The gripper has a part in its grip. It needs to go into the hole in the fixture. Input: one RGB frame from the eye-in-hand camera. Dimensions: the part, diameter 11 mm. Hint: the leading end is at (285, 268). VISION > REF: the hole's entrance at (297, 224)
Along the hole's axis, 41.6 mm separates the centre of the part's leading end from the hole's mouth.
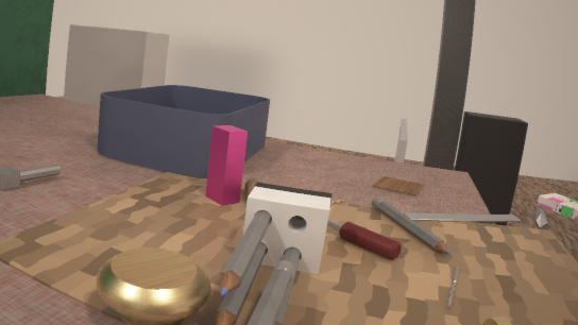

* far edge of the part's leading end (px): (282, 275)
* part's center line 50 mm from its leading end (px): (267, 311)
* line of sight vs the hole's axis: 22°
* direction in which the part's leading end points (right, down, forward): [0.22, 0.03, 0.97]
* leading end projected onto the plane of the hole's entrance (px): (293, 239)
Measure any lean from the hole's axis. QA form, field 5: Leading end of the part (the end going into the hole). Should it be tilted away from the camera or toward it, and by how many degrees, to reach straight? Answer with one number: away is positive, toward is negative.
-3°
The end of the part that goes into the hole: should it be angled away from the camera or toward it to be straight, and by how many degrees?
Toward the camera, 3°
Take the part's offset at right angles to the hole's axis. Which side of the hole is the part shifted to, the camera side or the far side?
The far side, 10.6 mm.
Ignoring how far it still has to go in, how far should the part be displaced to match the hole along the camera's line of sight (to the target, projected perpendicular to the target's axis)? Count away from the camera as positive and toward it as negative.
-10.6 mm
